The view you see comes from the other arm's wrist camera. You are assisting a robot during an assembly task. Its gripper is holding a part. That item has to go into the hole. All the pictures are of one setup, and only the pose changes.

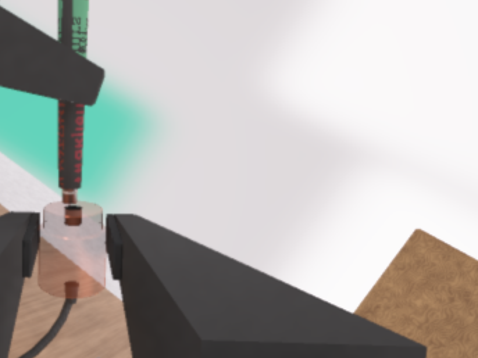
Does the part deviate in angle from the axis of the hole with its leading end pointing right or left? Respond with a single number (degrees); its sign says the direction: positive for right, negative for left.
0
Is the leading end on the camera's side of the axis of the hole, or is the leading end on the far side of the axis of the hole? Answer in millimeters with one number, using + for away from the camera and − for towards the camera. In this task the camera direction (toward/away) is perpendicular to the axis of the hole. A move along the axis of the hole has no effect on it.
5.6
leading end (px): (69, 202)
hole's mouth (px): (73, 207)
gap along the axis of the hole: 0.2 mm

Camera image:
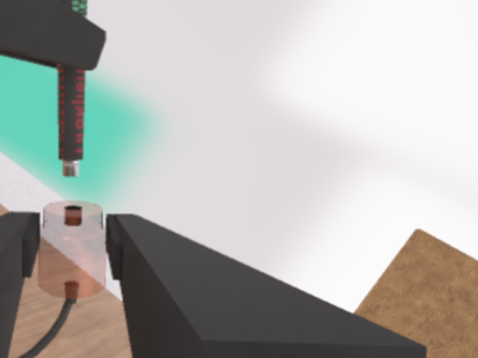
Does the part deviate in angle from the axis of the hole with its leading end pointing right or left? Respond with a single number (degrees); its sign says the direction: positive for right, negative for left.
1
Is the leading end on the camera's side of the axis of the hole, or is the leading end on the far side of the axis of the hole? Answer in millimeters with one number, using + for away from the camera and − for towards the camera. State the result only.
-0.5
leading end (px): (70, 175)
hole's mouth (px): (73, 207)
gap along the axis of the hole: 10.0 mm

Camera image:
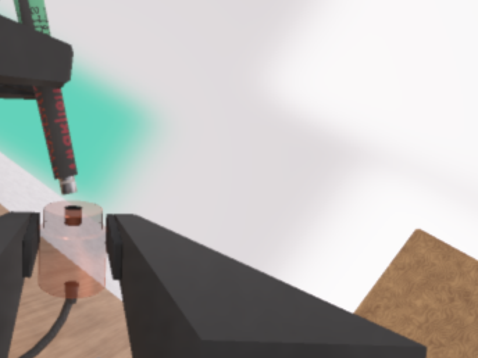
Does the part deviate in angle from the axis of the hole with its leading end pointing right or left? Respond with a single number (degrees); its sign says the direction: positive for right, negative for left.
13
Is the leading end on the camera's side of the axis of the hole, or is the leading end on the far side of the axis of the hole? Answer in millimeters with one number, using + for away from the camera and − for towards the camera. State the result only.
0.0
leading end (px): (69, 193)
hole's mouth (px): (73, 207)
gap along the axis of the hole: 4.5 mm

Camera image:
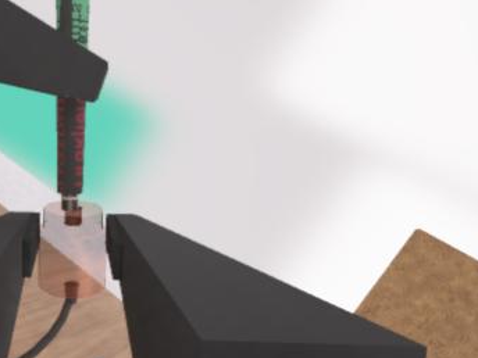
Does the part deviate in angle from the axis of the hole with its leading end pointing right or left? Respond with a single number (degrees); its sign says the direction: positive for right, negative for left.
0
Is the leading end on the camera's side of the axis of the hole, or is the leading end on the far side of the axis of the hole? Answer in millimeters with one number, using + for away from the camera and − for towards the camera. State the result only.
-9.0
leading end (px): (69, 209)
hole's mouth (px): (73, 207)
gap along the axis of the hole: 2.1 mm

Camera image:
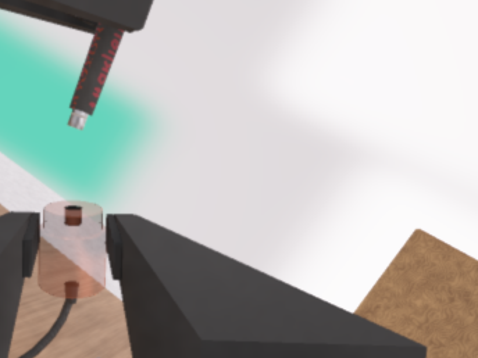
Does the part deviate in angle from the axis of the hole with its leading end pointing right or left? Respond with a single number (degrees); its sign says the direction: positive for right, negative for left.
-19
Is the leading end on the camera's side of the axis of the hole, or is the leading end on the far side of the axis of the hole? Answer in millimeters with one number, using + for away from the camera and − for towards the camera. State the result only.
-0.2
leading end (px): (74, 127)
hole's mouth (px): (73, 207)
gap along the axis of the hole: 24.3 mm
